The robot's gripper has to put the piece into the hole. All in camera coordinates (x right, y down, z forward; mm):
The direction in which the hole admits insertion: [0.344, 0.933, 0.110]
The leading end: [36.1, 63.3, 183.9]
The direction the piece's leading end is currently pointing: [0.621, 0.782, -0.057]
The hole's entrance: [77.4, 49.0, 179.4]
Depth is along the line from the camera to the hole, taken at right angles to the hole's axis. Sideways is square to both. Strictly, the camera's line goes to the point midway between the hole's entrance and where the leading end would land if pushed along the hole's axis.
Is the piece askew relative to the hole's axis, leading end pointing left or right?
right
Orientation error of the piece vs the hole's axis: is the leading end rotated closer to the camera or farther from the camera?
closer
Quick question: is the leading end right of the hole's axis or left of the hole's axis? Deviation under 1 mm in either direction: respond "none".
left
